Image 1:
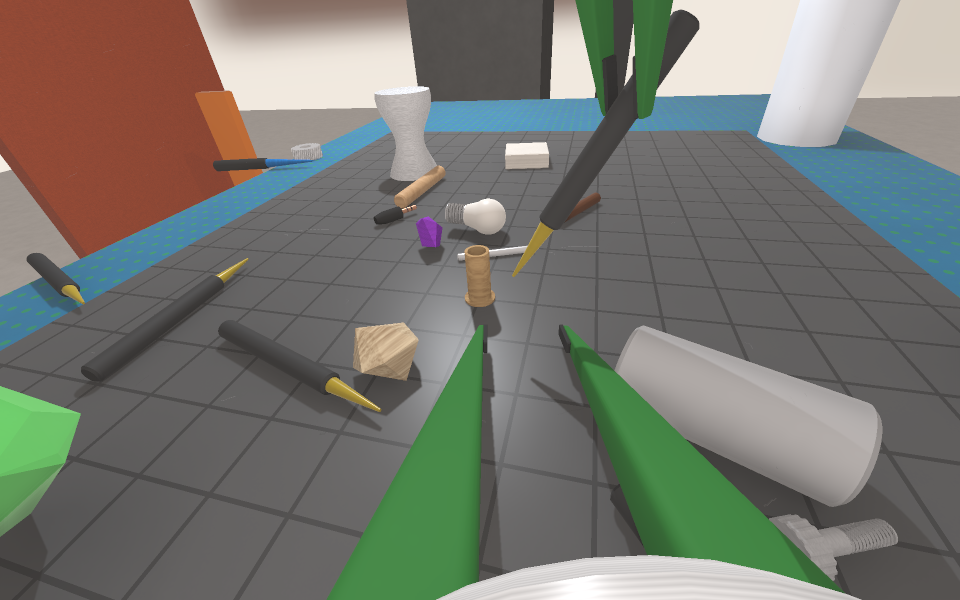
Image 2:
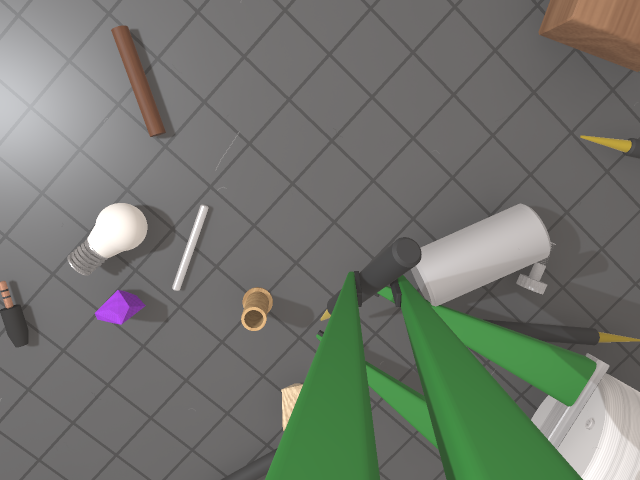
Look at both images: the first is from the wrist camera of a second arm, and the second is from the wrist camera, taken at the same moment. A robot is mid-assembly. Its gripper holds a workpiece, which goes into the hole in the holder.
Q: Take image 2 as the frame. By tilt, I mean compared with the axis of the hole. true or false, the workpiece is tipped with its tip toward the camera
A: false

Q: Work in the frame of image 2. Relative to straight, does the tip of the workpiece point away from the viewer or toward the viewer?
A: away

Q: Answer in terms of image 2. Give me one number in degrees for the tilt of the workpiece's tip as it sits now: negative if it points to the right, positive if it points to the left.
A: +11°

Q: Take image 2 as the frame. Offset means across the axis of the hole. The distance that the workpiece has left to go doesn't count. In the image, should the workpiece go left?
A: Yes
